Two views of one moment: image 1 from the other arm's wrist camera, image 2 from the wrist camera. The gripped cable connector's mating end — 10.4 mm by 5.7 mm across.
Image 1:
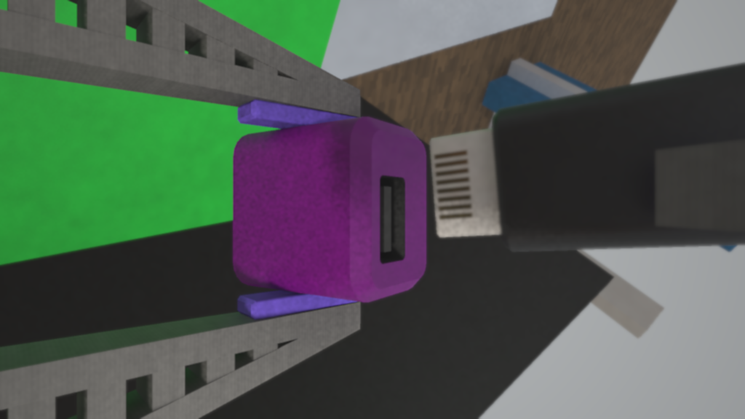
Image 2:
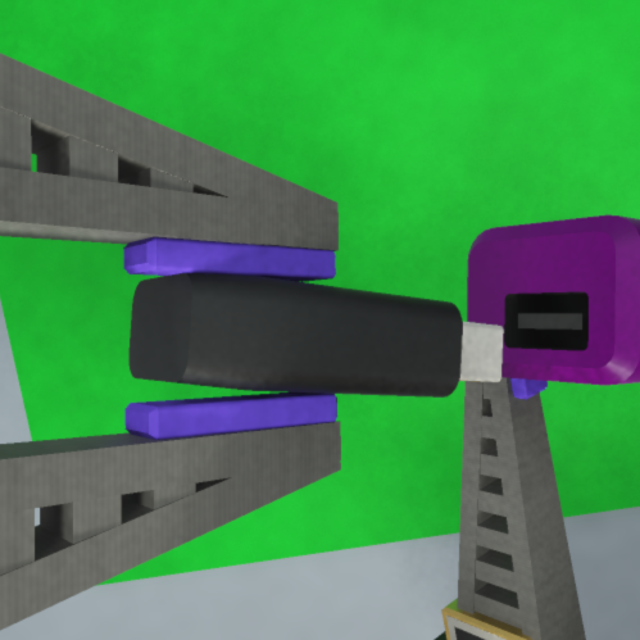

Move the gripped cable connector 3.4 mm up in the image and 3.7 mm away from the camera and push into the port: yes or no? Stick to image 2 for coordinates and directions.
No. That move goes the wrong way. Tilt the gripped cable connector's tail end 5 deg down in the image and 4 deg toward the camera, pivoting on its tip. Move the gripped cable connector 3.4 mm up in the image and 3.7 mm toward the camera. Then push it straight in.
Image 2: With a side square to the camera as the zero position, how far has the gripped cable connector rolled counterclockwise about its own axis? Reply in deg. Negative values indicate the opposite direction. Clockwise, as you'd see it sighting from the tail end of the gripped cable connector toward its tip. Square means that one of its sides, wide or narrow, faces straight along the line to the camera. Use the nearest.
3
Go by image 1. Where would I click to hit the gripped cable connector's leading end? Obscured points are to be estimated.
(441,188)
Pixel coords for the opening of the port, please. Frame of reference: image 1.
(393,219)
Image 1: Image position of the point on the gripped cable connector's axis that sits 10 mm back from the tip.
(538,178)
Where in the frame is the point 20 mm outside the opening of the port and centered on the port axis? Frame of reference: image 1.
(561,221)
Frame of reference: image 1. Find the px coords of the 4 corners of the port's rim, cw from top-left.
(379,174), (405,177), (405,259), (379,264)
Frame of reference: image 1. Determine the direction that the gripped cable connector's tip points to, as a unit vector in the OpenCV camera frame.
[-0.87, 0.08, 0.49]
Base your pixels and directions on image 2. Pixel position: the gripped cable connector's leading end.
(467,353)
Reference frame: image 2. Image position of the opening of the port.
(544,321)
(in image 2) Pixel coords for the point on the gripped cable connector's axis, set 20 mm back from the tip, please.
(306,340)
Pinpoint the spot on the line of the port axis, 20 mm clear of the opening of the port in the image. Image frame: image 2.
(412,320)
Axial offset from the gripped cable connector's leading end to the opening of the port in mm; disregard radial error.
8.4 mm
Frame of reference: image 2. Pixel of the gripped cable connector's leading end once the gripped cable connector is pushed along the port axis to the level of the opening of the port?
(517,351)
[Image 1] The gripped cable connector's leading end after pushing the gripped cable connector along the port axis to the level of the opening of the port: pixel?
(377,190)
